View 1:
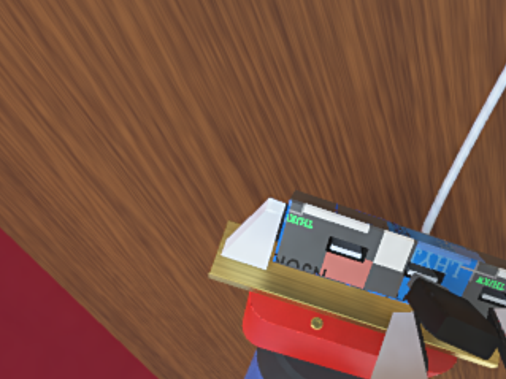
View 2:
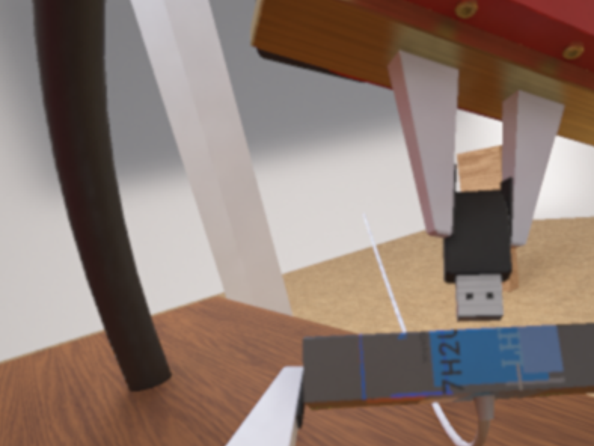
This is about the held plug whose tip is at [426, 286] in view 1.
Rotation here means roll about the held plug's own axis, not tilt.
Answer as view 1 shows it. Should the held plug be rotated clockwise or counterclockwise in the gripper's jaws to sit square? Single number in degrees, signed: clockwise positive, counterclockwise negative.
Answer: -29
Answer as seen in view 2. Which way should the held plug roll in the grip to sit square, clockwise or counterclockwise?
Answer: clockwise
